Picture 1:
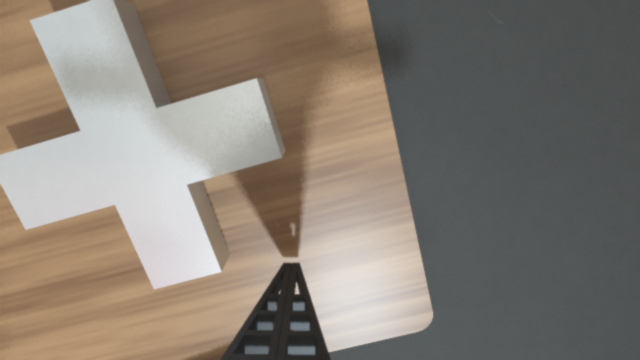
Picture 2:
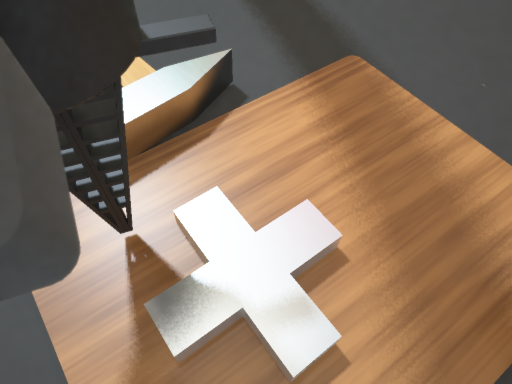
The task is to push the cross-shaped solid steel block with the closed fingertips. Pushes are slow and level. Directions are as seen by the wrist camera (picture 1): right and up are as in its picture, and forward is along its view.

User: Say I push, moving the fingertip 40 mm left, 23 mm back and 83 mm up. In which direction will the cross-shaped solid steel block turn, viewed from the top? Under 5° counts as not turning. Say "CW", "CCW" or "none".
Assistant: CCW

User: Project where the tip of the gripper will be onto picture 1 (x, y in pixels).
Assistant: (174, 51)
